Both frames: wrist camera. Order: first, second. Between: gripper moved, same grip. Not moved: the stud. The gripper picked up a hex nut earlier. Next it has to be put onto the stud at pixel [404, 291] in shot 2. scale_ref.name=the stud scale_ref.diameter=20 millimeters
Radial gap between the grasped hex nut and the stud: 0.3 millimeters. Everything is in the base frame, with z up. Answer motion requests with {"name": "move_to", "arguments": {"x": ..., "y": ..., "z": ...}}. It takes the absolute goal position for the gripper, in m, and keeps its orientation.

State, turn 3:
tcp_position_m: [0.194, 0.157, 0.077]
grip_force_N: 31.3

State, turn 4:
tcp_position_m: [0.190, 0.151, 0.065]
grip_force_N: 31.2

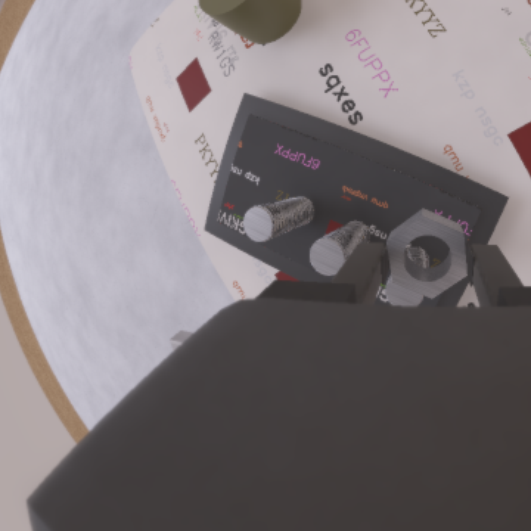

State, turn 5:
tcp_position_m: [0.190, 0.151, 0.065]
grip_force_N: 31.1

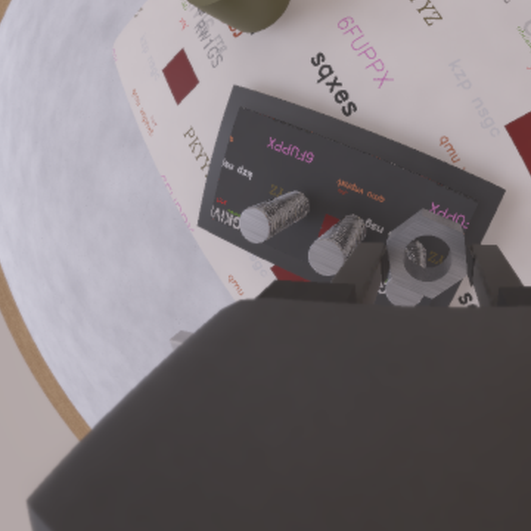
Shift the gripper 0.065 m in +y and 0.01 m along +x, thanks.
{"name": "move_to", "arguments": {"x": 0.200, "y": 0.216, "z": 0.065}}
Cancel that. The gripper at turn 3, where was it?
[0.194, 0.157, 0.077]
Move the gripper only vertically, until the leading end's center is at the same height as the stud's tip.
{"name": "move_to", "arguments": {"x": 0.190, "y": 0.151, "z": 0.064}}
